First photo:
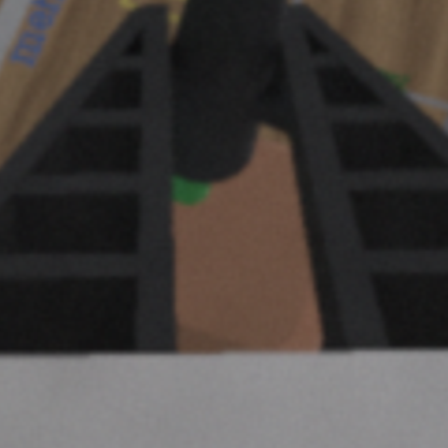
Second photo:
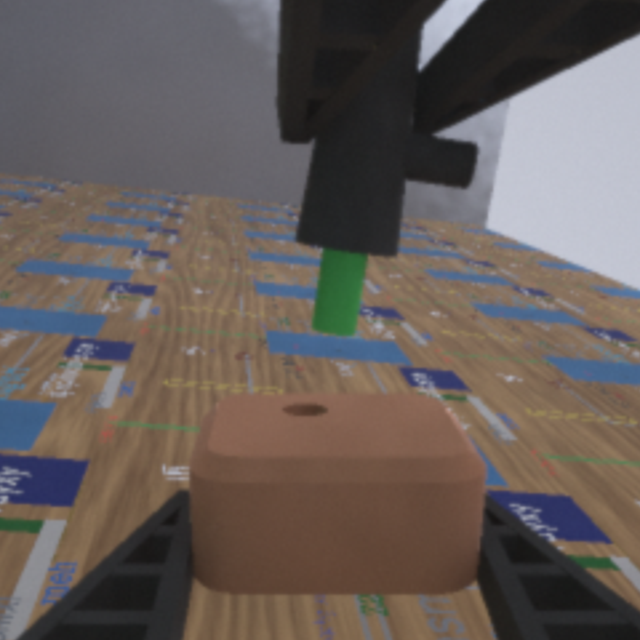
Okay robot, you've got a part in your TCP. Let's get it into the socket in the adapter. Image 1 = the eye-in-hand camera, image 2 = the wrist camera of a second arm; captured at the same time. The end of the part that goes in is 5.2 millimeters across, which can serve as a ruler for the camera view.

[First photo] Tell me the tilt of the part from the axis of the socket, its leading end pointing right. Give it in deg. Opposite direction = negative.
-8
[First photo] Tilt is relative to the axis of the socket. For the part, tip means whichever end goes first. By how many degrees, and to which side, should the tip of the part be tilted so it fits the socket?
8° to the right
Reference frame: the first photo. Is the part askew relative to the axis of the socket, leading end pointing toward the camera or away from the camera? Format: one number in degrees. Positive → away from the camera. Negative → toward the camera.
0
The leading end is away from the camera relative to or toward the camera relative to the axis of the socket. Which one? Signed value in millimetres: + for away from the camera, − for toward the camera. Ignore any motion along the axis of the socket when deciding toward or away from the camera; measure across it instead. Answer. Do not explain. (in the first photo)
-9.2
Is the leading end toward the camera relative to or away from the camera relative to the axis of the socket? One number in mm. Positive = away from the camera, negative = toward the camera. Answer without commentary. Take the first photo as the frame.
-9.2
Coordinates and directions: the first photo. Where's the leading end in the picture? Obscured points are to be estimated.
(186, 185)
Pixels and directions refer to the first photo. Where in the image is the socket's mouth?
(187, 177)
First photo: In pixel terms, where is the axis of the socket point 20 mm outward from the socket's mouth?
(188, 73)
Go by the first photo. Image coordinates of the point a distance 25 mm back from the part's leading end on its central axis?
(226, 38)
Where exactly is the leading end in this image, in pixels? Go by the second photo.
(333, 331)
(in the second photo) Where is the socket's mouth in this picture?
(305, 409)
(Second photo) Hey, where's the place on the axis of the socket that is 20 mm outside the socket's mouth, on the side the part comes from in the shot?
(306, 250)
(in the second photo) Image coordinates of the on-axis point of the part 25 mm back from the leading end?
(369, 95)
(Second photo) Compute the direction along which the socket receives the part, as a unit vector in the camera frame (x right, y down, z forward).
[0.00, 0.93, 0.38]
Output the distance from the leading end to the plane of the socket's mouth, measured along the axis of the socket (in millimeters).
11.9 mm
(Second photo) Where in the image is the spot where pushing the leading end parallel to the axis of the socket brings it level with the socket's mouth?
(331, 429)
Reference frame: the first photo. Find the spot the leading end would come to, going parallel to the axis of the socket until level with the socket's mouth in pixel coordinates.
(185, 243)
